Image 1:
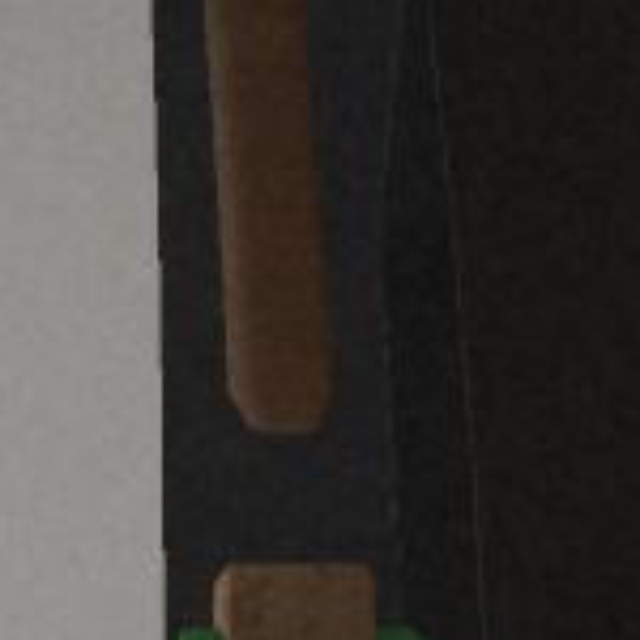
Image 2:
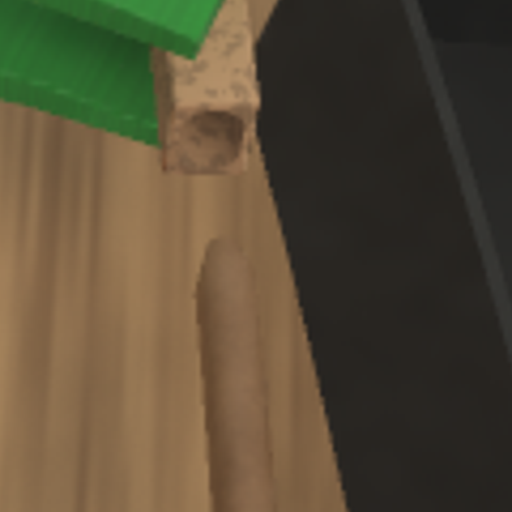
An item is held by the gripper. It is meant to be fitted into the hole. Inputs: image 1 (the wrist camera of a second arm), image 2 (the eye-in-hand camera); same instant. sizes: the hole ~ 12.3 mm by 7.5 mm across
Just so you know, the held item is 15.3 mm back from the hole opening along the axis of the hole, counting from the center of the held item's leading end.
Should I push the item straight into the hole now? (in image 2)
Yes. It's lined up and straight, so guide it straight in.
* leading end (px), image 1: x=283, y=428
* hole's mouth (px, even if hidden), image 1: x=291, y=575
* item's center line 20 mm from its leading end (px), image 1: x=272, y=246
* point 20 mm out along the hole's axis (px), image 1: x=281, y=383
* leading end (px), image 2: x=221, y=252
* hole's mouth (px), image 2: x=210, y=141
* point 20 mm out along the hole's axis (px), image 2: x=224, y=288
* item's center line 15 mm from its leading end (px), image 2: x=232, y=370
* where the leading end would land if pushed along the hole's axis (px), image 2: x=210, y=141
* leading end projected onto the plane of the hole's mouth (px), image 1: x=291, y=575
